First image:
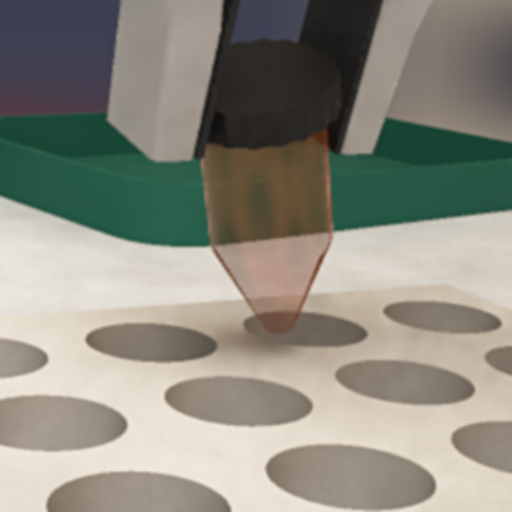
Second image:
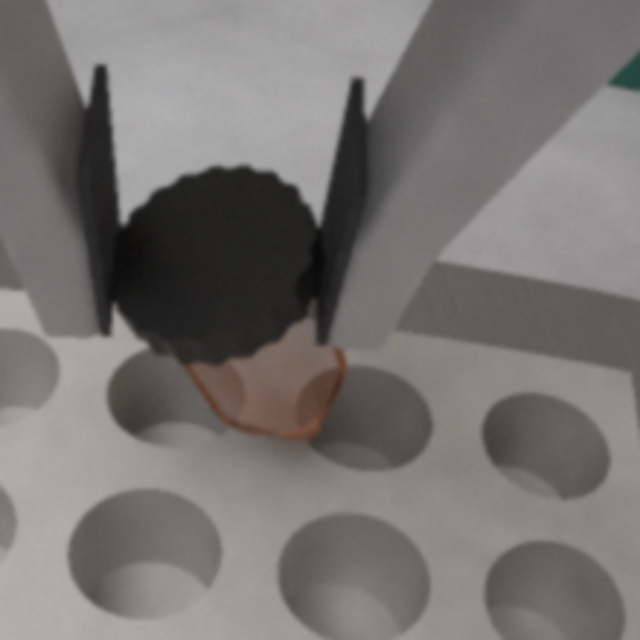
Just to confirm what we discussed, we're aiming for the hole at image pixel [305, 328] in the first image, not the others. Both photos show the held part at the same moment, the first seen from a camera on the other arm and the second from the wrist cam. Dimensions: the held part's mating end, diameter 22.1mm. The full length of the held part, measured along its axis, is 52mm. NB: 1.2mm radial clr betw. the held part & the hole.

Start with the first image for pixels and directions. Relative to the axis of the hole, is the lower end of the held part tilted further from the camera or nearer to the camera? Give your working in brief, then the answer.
If it were straight, the held part would be seen about 74° from end-on
It's seen about 53° from end-on
Its rear end leans 74 - 53 = 21° nearer to the camera, so its lower end points further from the camera
Answer: Further

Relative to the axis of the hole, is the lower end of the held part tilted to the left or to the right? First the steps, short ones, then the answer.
Lower end at [279, 325]
50 mm back along its center line: [258, 88]
If it were straight, that would be at [300, 58]
The difference has a component of 36.9 px to the left
At about 5.75 px/mm, that's 36.9 / 5.75 = 6.4 mm
Its rear end leans asin(6.4 / 50) = 7° that way, so its lower end points to the right
Answer: Right

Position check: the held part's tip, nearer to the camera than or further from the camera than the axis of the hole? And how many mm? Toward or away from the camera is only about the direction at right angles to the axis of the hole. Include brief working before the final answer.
The first image: lower end at [279, 325], hole at [305, 328]
The second image: lower end at [303, 426], hole at [364, 416]
Let g be the gap along the axis, d the offset away from the first image's camera, and s the offset to the right in the first image
s ≈ -5.0 mm
In the first image it looks 0.2 mm out along the axis: 0.96 g + 0.27 d = 0.2
In the second image it looks -4.1 mm out along the axis: 0.66 g + 0.68 d - 0.32 s = -4.1
Solving: g = 3.5 mm, d = -11.8 mm
Answer: Nearer, 11.8 mm
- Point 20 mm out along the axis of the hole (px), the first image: [313, 229]
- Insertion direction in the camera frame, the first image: [-0.07, 0.98, 0.21]
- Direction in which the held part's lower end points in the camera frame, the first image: [0.09, 0.83, 0.54]
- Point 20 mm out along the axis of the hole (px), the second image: [383, 337]
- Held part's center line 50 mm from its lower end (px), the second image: [213, 258]
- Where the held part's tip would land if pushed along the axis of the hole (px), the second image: [301, 439]
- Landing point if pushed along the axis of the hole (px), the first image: [277, 343]

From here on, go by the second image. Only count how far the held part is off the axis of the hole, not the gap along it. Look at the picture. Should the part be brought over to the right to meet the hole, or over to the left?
right

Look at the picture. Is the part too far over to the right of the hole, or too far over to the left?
left

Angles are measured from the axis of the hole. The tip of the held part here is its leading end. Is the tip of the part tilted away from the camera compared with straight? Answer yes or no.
yes

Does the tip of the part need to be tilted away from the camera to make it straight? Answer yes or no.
no
